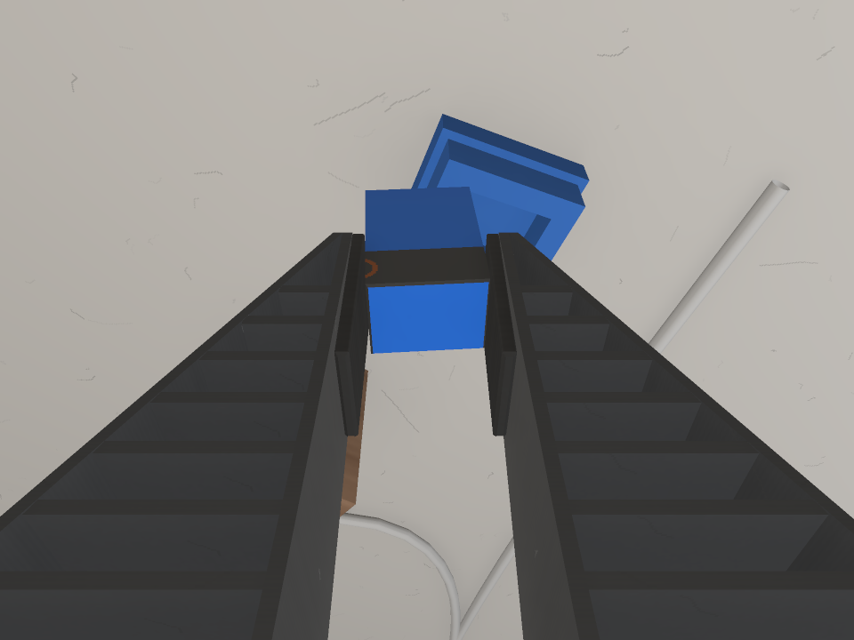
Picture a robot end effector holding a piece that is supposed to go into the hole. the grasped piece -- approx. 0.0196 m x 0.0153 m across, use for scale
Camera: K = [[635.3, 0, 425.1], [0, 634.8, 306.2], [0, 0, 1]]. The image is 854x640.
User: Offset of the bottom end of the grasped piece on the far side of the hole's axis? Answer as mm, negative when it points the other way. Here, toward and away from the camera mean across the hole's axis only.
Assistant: -16.2
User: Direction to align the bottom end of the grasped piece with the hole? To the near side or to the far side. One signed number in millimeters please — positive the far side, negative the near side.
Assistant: 16.2
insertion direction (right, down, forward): [0.00, -0.65, 0.76]
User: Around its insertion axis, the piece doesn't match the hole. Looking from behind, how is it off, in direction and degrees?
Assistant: Counter-clockwise by 21°
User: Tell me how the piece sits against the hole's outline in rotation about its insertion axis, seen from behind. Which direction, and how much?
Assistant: Counterclockwise, 21 degrees
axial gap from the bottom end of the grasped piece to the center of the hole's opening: 17.0 mm
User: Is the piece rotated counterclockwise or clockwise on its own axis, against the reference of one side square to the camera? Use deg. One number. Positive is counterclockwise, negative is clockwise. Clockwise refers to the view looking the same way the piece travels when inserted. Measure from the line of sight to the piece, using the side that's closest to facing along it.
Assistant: -5
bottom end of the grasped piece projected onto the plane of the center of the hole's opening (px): [418, 178]
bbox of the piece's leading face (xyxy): [365, 185, 469, 254]
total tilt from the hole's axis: 4 deg
